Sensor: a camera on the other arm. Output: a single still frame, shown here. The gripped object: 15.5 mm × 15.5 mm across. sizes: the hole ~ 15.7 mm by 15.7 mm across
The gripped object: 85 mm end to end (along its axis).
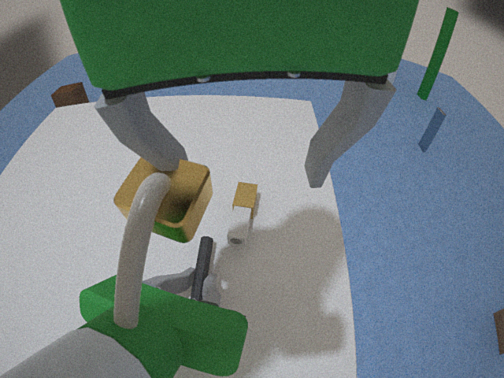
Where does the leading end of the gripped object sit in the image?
(207, 238)
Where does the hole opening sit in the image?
(236, 241)
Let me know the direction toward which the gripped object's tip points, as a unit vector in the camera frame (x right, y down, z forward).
[0.06, -0.78, 0.62]
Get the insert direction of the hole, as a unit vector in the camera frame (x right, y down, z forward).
[0.16, -0.76, 0.64]
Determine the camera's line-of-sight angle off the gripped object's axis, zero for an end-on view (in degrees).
65°
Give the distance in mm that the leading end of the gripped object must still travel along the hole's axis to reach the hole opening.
3.9 mm
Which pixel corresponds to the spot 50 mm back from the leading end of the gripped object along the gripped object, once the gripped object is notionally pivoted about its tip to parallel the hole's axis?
(196, 274)
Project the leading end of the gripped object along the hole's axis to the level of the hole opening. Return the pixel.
(207, 236)
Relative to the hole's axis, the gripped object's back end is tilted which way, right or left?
right
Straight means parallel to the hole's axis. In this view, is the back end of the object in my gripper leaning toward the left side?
No
